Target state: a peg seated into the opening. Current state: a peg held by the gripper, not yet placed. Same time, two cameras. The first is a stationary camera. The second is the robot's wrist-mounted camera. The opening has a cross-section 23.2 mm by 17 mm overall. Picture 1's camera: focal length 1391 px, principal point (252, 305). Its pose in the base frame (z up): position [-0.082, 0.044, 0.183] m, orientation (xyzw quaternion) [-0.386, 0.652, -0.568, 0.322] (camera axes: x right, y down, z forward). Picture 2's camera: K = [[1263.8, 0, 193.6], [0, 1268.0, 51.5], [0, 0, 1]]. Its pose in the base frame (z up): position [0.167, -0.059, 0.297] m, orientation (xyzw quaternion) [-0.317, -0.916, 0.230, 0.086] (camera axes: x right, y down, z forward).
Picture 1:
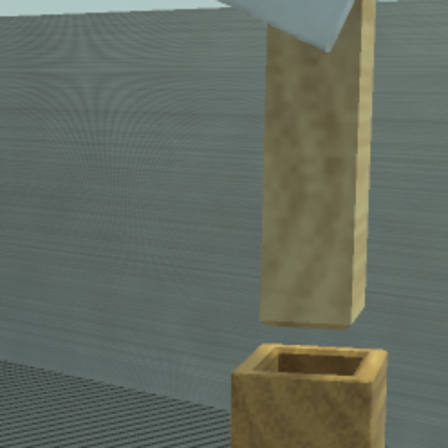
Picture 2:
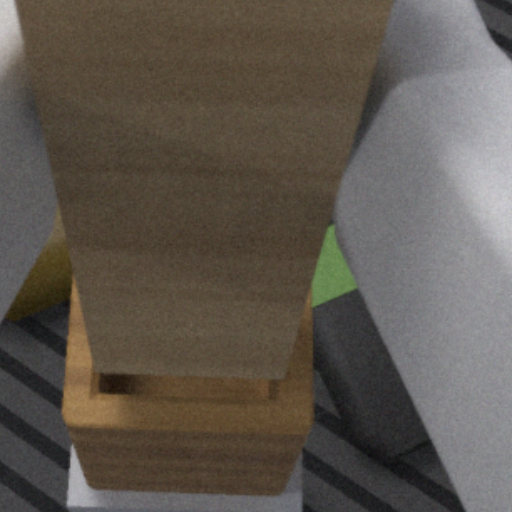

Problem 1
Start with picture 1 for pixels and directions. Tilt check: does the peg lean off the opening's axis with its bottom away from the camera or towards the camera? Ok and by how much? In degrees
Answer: 0.0°
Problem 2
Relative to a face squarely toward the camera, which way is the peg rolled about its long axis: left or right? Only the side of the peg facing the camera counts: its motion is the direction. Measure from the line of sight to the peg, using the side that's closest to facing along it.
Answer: left
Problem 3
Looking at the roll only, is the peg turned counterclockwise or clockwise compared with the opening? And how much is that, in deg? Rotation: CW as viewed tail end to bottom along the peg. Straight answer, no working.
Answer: 0.0°
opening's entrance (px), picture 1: (312, 360)
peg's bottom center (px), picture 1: (313, 319)
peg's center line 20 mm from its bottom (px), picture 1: (317, 213)
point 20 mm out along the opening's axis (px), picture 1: (315, 255)
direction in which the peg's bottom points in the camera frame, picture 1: [-0.02, 0.99, 0.15]
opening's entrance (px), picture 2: (190, 329)
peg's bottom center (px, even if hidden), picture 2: (191, 312)
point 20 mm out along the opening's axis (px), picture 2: (192, 281)
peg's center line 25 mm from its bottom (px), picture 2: (193, 242)
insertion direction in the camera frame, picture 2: [-0.01, 0.48, 0.88]
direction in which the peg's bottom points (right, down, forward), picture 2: [-0.01, 0.48, 0.88]
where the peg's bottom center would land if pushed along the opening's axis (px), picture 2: (190, 329)
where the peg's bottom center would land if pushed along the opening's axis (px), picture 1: (312, 360)
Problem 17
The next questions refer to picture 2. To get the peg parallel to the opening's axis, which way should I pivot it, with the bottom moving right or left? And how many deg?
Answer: 0.0°
